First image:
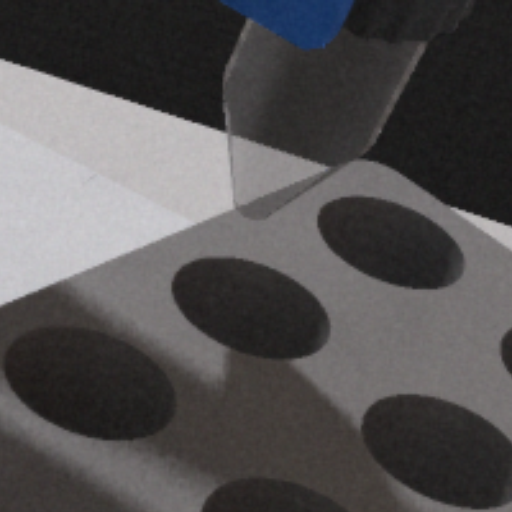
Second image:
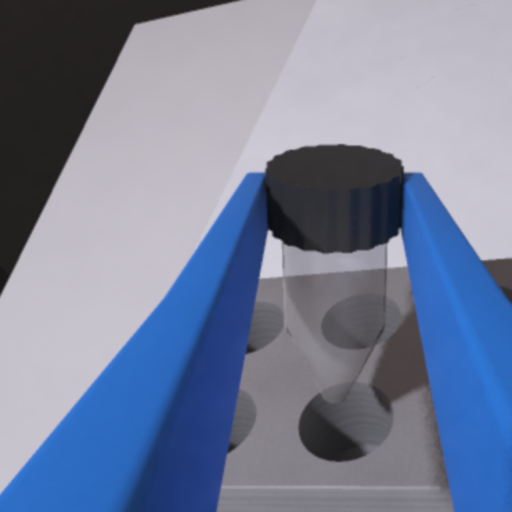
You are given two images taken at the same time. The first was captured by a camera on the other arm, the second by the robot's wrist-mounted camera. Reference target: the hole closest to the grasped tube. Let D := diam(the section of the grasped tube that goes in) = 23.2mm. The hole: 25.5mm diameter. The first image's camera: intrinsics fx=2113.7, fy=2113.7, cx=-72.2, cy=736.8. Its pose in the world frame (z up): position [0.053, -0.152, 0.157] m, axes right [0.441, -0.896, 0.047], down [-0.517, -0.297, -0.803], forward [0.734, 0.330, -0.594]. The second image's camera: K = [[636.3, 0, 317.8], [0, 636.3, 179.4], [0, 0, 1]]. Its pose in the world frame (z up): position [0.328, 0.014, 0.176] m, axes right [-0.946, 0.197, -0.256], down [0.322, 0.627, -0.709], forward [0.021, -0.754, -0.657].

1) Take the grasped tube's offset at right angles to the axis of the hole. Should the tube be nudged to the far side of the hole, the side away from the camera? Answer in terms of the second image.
Yes

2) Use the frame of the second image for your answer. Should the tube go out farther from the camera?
Yes

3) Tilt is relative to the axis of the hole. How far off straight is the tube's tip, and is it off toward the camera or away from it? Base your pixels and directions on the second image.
5°, toward the camera

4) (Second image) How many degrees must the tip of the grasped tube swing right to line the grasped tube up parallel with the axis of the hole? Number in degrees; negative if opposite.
+13

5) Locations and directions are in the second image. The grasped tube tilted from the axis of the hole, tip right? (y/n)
No
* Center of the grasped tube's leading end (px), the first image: (252, 205)
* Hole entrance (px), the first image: (251, 307)
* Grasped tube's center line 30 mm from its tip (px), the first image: (325, 53)
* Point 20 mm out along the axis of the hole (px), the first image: (297, 195)
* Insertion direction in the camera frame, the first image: [-0.23, 0.67, 0.71]
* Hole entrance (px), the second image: (345, 419)
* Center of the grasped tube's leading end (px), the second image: (335, 395)
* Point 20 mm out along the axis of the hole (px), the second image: (329, 363)
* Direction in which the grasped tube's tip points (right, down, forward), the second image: [0.01, 0.94, 0.35]
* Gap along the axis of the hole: 15.1 mm
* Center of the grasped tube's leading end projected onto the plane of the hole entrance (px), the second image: (347, 437)
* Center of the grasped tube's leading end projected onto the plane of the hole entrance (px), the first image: (219, 288)

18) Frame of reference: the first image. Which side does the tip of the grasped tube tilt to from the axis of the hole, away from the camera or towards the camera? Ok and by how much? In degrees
Away, 14°

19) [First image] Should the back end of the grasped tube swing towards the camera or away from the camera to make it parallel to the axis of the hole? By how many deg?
Away, 14°
